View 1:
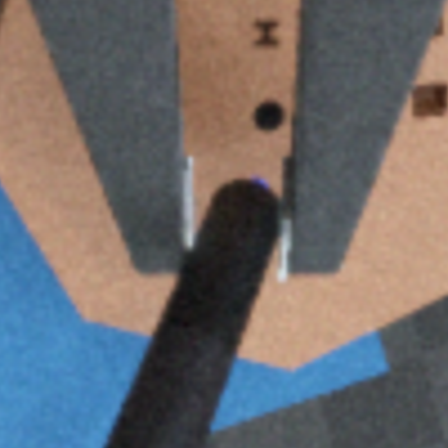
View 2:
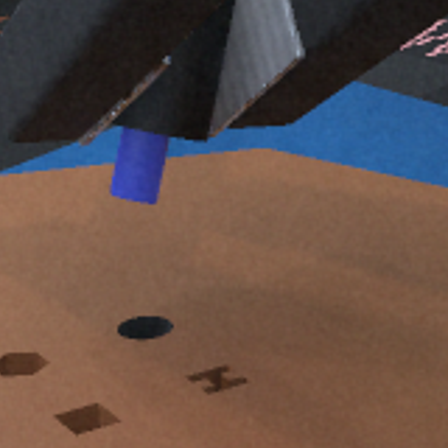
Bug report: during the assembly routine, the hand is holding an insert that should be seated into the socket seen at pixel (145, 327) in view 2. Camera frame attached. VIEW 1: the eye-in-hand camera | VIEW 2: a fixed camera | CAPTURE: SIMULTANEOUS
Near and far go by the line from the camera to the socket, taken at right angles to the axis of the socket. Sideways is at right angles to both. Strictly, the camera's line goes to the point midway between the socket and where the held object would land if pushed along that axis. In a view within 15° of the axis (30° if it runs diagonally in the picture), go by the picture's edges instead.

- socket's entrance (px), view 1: (269, 116)
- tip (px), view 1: (256, 189)
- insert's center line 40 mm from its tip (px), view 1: (182, 377)
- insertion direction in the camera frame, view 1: [-0.16, -0.50, 0.85]
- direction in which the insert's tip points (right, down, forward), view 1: [0.22, -0.62, 0.76]
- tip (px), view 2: (132, 199)
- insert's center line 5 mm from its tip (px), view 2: (144, 138)
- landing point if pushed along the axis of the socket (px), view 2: (140, 288)
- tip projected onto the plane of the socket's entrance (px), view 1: (246, 166)
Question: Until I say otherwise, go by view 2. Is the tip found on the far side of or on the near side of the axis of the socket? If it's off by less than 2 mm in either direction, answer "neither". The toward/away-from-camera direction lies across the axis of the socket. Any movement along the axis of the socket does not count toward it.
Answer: far side
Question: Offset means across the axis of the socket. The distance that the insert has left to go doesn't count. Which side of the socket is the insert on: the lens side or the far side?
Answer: the far side
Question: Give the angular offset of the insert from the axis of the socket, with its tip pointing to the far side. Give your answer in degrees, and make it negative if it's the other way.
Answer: -18
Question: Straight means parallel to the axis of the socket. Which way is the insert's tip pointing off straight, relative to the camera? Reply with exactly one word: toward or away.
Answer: toward
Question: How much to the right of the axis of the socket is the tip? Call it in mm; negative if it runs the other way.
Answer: -0.1
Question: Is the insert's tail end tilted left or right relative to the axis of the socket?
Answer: right
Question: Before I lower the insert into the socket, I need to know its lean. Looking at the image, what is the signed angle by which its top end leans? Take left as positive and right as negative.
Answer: -16°
